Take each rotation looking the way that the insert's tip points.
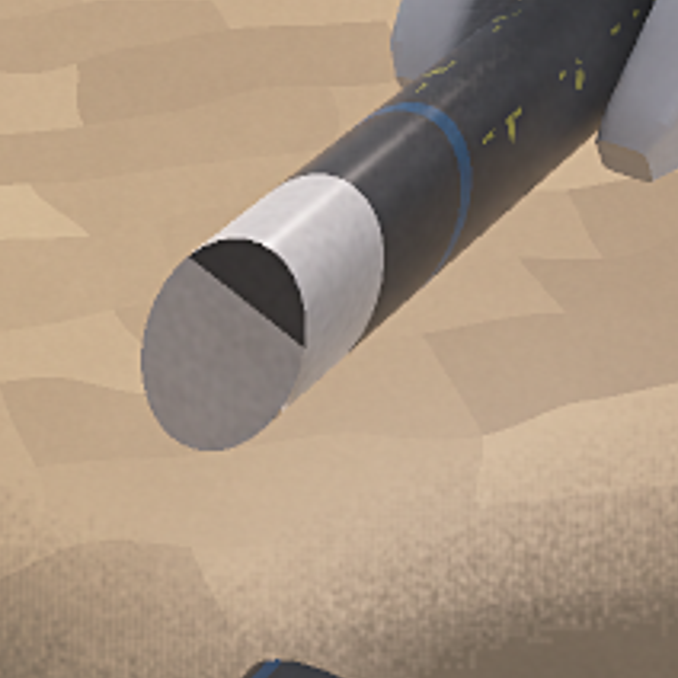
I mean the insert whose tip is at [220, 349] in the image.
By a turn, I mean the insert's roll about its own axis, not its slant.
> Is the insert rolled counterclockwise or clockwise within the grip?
counterclockwise
